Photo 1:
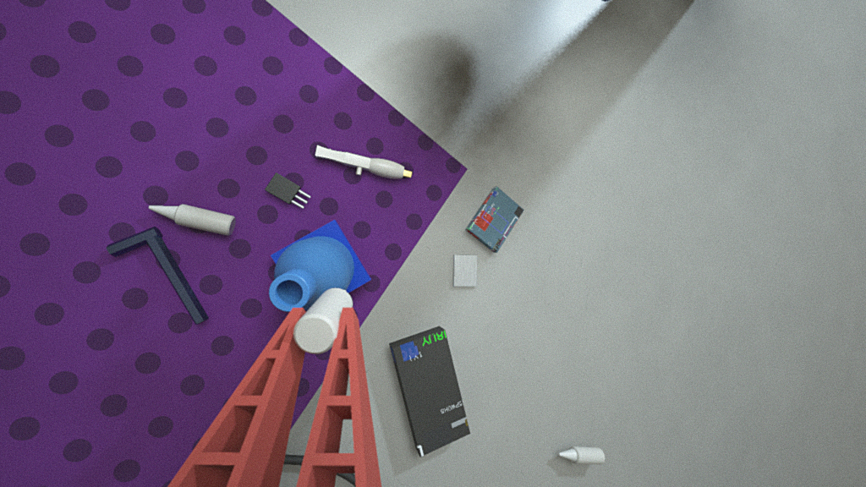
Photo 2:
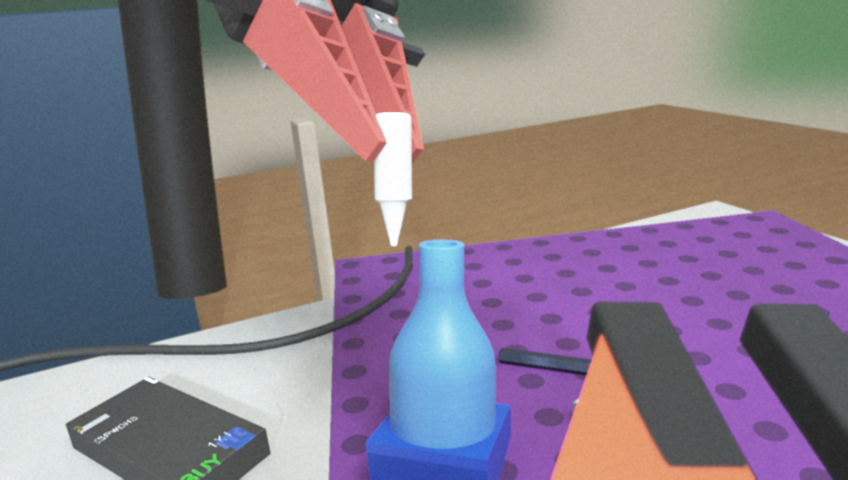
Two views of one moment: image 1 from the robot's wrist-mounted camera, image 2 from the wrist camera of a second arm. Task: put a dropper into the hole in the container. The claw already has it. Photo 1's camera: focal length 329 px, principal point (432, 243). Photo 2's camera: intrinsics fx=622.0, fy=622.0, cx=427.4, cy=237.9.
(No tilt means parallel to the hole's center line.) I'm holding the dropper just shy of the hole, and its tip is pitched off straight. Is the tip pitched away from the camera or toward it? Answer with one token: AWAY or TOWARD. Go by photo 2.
TOWARD
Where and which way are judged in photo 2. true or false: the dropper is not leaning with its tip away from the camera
true
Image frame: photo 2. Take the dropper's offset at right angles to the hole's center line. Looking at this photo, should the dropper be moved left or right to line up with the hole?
It should be moved right.
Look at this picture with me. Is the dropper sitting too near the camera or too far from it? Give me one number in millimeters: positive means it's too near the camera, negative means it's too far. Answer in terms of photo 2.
+19.0 mm
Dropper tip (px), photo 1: (344, 292)
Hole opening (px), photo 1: (289, 293)
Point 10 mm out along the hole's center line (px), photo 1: (283, 297)
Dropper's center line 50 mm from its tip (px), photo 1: (316, 331)
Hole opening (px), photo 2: (441, 244)
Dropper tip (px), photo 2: (393, 245)
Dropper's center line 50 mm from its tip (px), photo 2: (392, 122)
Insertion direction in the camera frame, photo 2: [0.01, 0.98, 0.17]
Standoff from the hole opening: 3.2 mm
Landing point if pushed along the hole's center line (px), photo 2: (393, 253)
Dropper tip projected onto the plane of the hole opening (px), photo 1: (344, 290)
